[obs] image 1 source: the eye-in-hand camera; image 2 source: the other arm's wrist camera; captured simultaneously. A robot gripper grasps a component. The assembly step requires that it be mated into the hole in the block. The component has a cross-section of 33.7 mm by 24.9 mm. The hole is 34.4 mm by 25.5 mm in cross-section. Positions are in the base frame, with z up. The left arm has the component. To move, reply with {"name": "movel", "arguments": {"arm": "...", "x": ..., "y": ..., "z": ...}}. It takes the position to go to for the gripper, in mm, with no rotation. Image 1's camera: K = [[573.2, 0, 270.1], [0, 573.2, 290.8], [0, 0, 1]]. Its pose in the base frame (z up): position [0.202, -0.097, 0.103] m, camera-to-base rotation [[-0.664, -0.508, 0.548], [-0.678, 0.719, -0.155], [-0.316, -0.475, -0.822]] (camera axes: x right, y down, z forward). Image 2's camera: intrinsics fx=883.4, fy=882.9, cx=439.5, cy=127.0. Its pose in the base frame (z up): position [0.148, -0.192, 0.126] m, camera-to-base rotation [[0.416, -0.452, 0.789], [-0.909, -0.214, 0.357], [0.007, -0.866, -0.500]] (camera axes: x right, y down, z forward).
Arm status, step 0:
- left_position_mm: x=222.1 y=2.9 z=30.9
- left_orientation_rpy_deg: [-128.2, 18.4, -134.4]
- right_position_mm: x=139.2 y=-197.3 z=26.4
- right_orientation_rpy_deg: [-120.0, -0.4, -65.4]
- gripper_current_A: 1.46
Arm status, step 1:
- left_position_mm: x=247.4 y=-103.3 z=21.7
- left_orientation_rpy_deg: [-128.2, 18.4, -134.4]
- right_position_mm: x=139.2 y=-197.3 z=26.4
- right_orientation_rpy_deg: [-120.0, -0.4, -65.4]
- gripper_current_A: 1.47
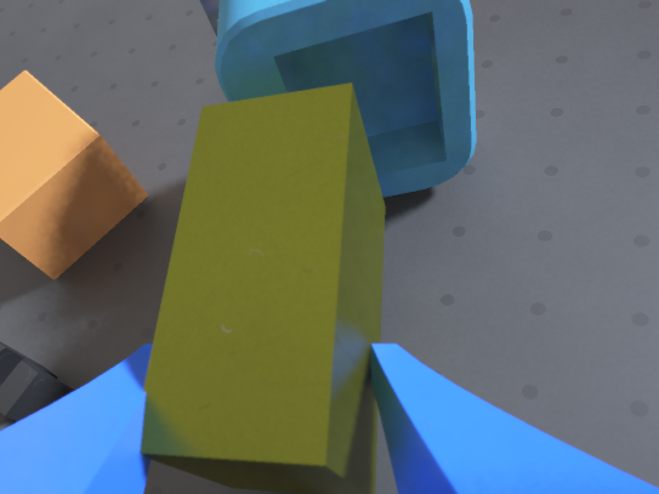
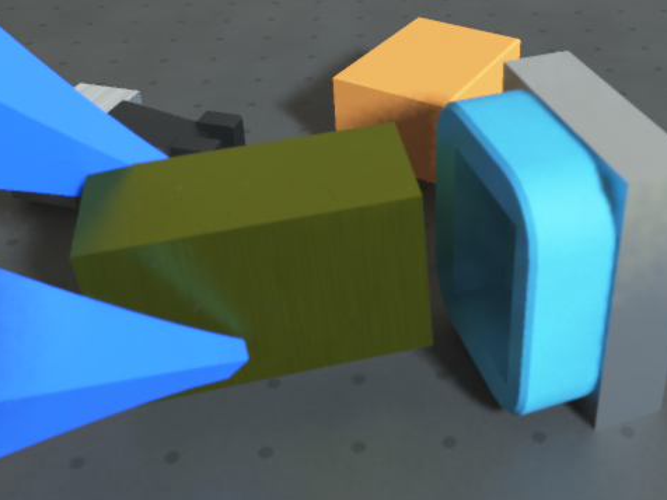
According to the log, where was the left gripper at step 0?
x=222.1 y=2.9 z=30.9
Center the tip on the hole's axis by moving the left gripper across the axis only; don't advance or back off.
{"name": "movel", "arguments": {"arm": "left", "x": 238.5, "y": -112.4, "z": 21.3}}
